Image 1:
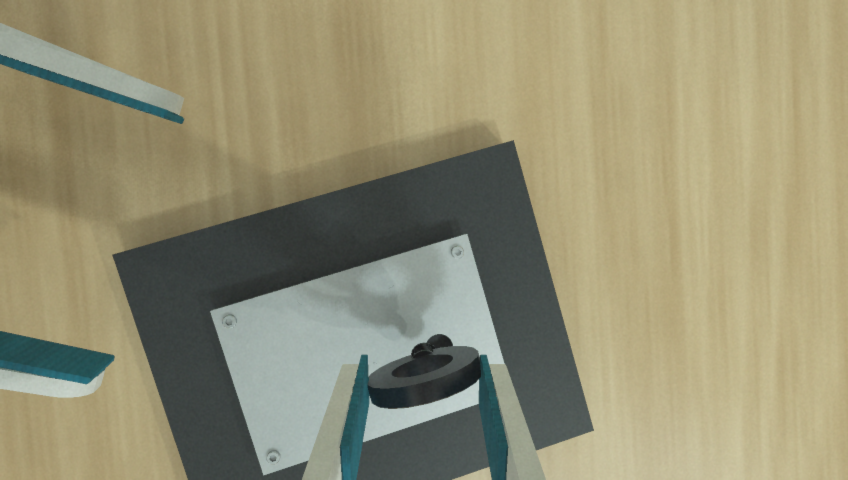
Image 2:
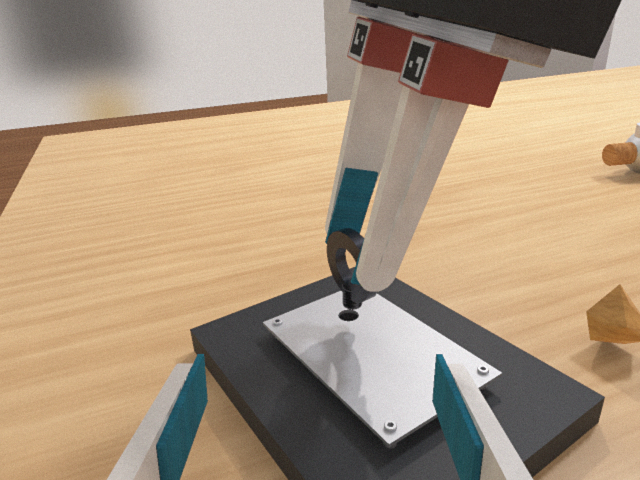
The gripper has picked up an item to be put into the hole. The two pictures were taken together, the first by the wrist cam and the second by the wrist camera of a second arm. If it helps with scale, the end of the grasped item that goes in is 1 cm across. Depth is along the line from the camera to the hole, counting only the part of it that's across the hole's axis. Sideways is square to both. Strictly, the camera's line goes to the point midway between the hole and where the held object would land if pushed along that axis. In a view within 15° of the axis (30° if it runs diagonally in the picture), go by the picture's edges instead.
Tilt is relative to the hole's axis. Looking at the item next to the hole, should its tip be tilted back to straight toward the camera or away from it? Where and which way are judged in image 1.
Its tip should be tilted back toward the camera.
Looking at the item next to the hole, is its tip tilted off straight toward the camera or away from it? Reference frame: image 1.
Its tip is tilted off away from the camera.
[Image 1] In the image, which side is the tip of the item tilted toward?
Right
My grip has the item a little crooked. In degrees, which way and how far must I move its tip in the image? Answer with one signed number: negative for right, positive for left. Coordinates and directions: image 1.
4.8°
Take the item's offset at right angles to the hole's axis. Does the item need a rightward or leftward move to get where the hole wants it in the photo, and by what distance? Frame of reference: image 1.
Rightward, 6.0 mm
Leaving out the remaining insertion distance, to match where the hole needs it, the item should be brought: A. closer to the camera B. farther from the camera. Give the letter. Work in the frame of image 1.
B
